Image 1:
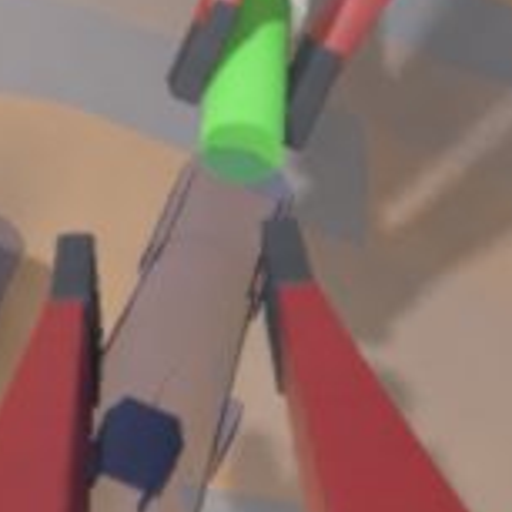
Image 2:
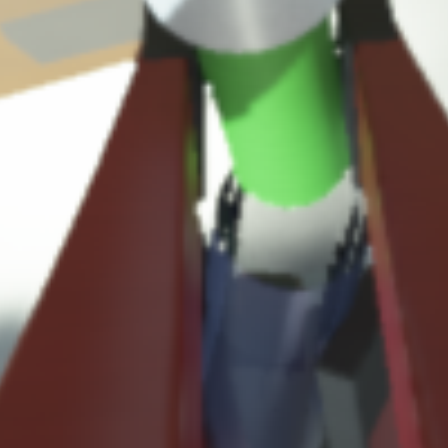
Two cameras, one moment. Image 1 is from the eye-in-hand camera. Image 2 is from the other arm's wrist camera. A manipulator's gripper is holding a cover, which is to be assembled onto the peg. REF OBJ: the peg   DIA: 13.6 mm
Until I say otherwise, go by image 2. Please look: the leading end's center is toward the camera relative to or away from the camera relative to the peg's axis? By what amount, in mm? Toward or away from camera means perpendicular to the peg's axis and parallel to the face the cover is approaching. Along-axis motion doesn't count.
toward, 2.0 mm
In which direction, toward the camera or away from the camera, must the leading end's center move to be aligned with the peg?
away
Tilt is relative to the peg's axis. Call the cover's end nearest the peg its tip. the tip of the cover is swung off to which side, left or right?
right
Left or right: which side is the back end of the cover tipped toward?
Left
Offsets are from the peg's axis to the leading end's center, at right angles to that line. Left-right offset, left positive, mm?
1.4 mm
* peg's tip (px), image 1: [241, 152]
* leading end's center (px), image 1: [235, 194]
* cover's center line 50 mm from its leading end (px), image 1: [141, 437]
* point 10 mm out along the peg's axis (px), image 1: [236, 195]
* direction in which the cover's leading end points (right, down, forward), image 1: [0.26, -0.52, 0.81]
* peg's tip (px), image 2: [291, 148]
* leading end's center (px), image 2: [294, 213]
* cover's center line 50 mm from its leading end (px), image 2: [262, 373]
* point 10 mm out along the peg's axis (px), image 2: [300, 185]
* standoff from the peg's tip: 12.3 mm
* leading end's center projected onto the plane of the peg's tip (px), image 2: [283, 167]
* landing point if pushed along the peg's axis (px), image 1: [240, 141]
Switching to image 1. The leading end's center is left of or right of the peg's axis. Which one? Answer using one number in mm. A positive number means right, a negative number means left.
-0.3
